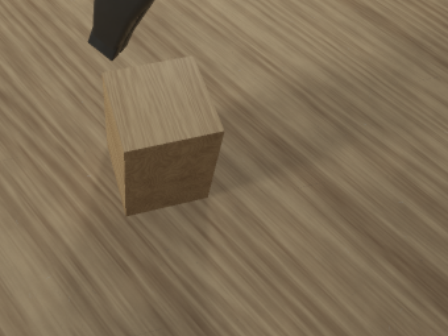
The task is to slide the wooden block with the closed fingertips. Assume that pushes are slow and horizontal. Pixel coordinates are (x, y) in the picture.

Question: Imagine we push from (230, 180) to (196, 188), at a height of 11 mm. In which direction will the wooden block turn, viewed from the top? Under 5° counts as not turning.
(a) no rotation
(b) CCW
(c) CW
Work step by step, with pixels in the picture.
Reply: In the picture, it goes mostly left.
The center of mass is at (158, 139). Projected to the push's height, it's at (156, 163).
The push's line passes below the center of mass.
Pushing left, below the center of mass, turns it clockwise.
Answer: c
